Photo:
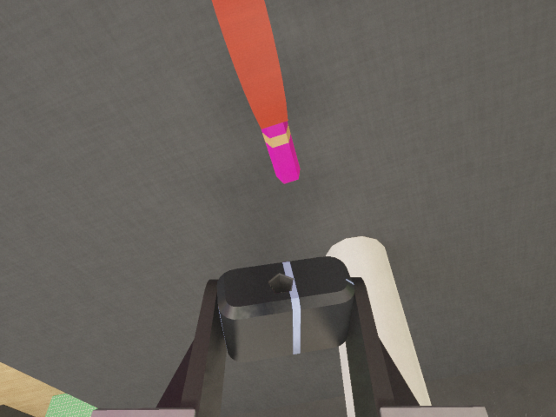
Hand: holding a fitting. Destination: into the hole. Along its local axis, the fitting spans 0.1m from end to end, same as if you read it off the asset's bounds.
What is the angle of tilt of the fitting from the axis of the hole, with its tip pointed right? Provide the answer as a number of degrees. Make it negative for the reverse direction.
13

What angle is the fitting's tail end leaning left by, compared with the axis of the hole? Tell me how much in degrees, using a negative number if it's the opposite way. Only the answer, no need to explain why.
13

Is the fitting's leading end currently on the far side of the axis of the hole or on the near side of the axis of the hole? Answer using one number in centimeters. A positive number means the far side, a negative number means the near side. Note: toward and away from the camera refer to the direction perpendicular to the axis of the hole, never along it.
0.4

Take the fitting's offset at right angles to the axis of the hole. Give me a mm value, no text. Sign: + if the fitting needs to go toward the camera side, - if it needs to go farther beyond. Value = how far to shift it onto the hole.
4

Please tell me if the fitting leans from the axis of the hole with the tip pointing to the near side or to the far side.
far side

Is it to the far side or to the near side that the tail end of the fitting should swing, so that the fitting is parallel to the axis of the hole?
far side
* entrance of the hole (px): (281, 283)
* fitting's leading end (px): (289, 175)
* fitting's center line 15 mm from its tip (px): (266, 100)
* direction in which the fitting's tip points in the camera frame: [0.25, 0.73, 0.64]
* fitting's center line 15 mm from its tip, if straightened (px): (288, 95)
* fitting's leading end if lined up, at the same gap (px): (278, 188)
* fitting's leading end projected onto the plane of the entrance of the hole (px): (290, 269)
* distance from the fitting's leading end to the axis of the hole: 0.4 cm
